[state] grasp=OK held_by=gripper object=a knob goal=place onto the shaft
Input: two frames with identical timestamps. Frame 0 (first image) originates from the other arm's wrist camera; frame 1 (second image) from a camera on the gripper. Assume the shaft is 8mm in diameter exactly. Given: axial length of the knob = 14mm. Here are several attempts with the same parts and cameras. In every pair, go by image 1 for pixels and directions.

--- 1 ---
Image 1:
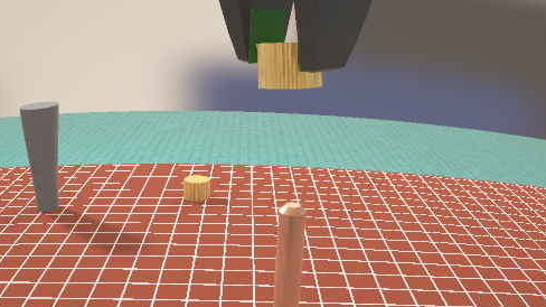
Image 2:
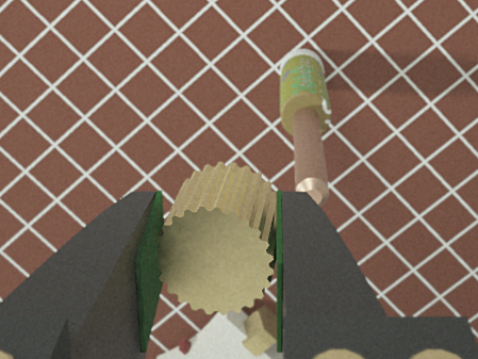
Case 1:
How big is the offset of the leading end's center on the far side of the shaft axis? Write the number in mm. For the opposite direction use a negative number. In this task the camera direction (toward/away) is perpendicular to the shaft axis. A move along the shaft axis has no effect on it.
23
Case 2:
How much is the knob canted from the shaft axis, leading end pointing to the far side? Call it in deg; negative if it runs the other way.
-4

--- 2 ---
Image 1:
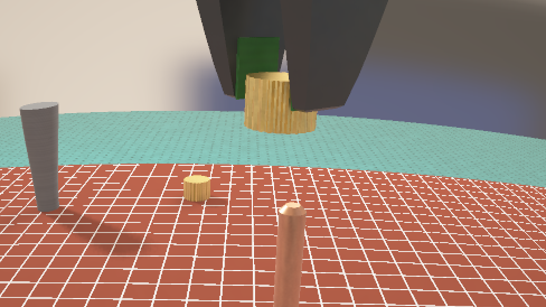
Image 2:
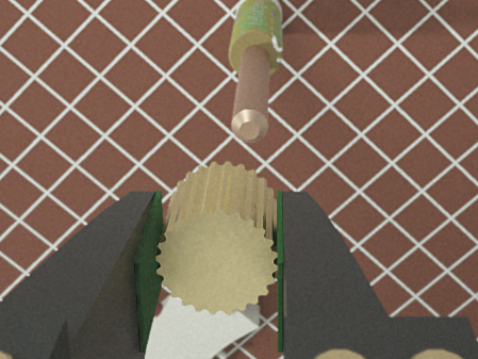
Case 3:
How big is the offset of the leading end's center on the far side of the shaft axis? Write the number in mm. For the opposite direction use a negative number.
0
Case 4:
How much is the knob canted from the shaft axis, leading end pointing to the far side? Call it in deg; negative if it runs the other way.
0

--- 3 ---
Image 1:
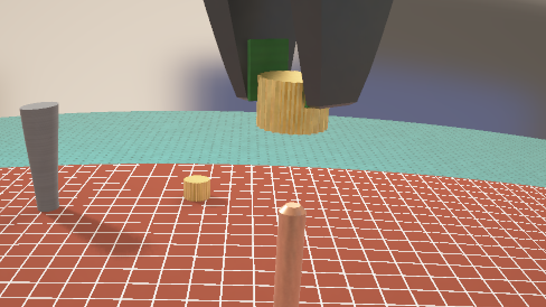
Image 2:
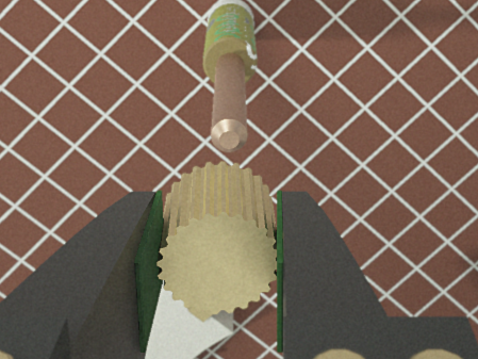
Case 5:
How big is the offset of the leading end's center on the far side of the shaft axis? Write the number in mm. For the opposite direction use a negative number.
0
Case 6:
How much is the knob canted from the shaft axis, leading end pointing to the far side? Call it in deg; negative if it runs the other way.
3

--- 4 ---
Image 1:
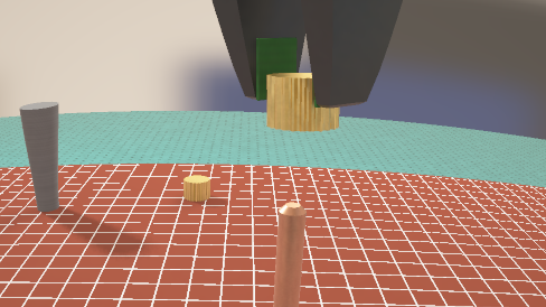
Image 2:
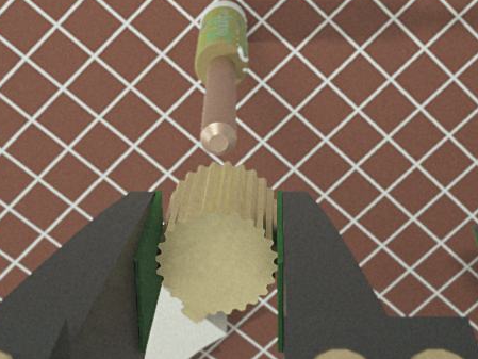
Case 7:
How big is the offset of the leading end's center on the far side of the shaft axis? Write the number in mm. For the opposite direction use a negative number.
-1
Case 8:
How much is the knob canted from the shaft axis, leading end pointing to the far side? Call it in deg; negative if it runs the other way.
-2
